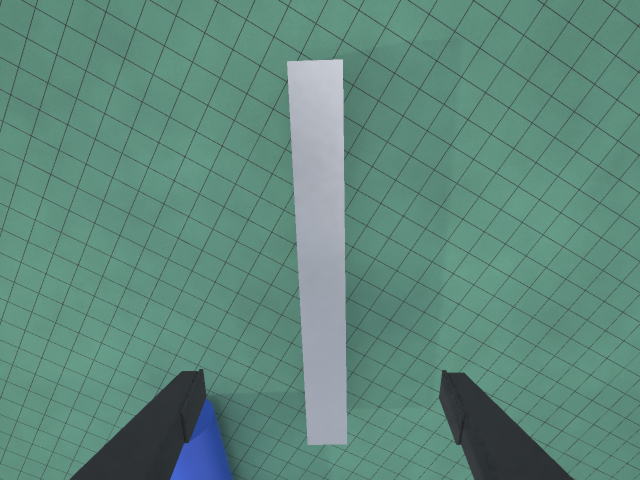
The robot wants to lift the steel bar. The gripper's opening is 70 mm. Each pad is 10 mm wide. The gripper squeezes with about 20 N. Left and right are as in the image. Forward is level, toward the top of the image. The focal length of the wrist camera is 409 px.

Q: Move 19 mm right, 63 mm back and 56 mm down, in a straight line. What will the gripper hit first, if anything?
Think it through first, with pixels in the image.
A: Path of the gripper's tip: (322, 383) to (361, 412)
Height above the table: 96 mm to 40 mm
Nothing is in the way.
Answer: Nothing

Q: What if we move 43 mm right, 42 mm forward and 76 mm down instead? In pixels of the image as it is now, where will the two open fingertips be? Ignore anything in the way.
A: (340, 187) and (501, 187)

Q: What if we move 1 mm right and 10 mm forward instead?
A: (206, 354) and (448, 355)

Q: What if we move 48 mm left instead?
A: (46, 381) and (280, 383)

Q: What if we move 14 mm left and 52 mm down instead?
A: (206, 298) and (373, 299)

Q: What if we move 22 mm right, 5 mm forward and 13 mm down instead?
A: (281, 342) and (498, 343)

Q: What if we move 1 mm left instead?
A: (203, 383) and (438, 385)

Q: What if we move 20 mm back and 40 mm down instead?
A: (236, 356) and (408, 357)
